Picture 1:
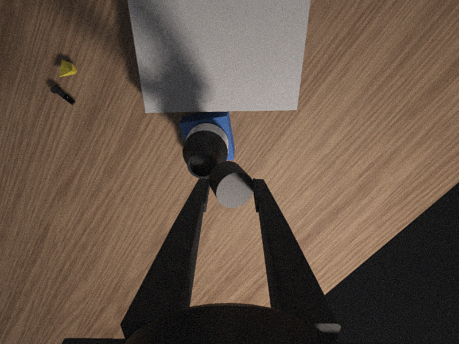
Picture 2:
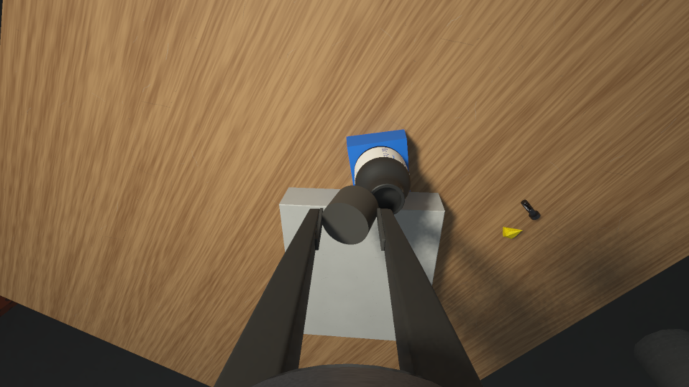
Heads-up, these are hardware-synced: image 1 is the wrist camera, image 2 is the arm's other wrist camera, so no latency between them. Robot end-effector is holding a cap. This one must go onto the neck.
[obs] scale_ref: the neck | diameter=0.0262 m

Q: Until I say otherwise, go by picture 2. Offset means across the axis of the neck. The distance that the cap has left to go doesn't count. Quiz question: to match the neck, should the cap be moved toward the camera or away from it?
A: Away from it
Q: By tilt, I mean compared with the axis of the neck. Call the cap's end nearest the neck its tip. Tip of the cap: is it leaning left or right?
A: Right.
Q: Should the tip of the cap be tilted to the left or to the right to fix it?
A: The tip should be tilted to the left.
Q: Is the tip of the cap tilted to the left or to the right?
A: The tip is tilted to the right.
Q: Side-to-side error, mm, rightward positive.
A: -20.2 mm
